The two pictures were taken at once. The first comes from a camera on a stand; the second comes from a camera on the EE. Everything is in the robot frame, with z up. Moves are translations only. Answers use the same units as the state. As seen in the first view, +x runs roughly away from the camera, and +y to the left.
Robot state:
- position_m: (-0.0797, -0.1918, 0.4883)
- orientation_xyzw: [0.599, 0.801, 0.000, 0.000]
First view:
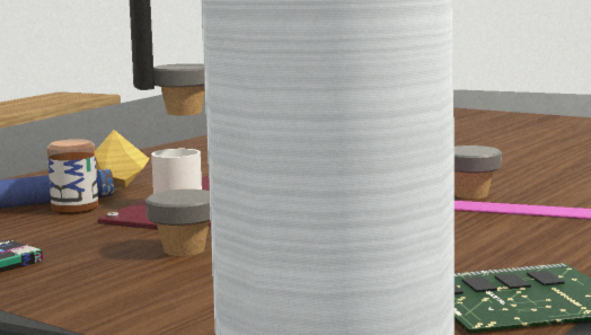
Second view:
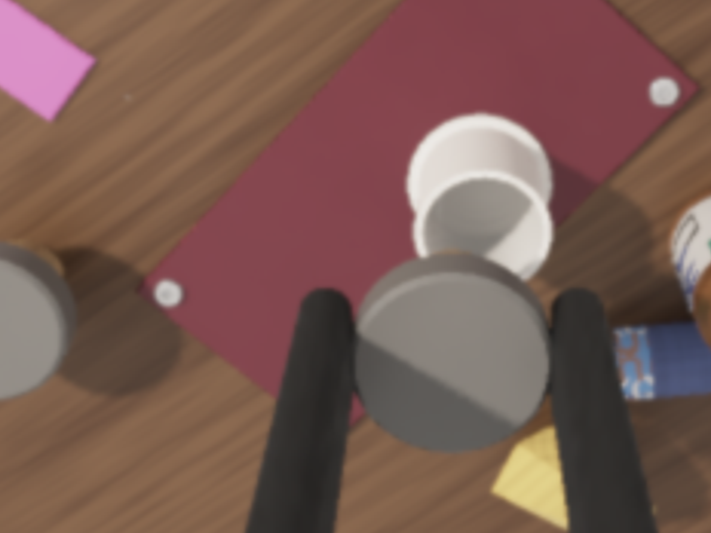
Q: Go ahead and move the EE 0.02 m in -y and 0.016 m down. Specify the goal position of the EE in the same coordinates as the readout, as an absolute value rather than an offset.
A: (-0.0797, -0.2118, 0.4723)
